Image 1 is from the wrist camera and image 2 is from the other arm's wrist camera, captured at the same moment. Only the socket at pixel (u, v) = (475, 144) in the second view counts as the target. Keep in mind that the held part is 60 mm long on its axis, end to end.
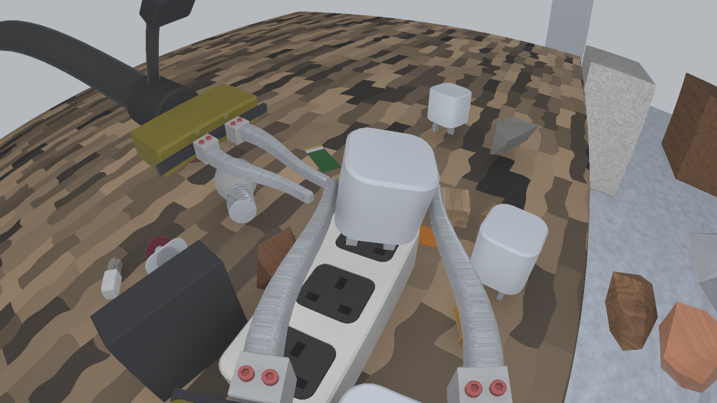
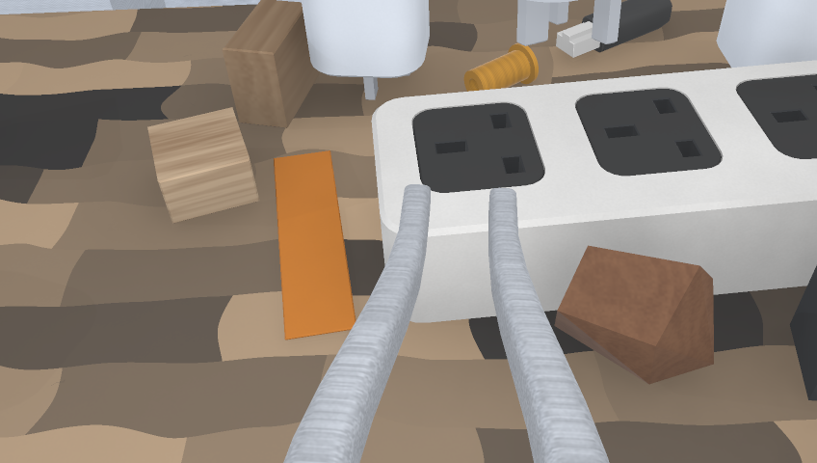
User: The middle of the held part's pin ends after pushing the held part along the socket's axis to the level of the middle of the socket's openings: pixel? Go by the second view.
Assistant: (545, 118)

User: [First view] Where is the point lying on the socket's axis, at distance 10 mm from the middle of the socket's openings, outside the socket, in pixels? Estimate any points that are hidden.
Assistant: (370, 227)

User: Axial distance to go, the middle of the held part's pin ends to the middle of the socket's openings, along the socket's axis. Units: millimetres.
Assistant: 29 mm

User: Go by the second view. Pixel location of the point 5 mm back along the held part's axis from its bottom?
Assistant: (554, 20)

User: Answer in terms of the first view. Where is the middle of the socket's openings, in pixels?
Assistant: (370, 237)

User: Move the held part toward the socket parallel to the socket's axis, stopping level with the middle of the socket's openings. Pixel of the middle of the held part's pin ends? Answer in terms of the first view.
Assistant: (369, 264)

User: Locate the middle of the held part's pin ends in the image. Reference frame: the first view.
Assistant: (369, 233)

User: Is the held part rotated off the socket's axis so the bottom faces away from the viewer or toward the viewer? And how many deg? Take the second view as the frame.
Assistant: Toward, 12°

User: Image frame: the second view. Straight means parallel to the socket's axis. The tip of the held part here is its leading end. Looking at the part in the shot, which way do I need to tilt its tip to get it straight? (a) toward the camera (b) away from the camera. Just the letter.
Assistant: b

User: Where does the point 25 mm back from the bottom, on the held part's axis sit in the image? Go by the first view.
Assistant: (378, 204)

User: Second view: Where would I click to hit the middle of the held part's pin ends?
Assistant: (553, 37)

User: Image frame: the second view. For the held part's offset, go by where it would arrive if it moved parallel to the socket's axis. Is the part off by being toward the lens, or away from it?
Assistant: Away from the lens, 14 mm.

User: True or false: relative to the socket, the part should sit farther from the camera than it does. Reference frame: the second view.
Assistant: False

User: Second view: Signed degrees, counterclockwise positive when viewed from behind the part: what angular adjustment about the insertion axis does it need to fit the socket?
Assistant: -25

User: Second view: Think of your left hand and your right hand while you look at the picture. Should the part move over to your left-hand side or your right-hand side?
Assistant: It should move over to the left-hand side.

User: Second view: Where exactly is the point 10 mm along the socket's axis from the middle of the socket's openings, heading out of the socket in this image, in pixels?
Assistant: (476, 117)

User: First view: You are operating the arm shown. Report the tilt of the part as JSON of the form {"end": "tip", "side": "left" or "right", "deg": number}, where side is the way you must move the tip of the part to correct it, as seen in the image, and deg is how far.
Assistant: {"end": "tip", "side": "right", "deg": 10}
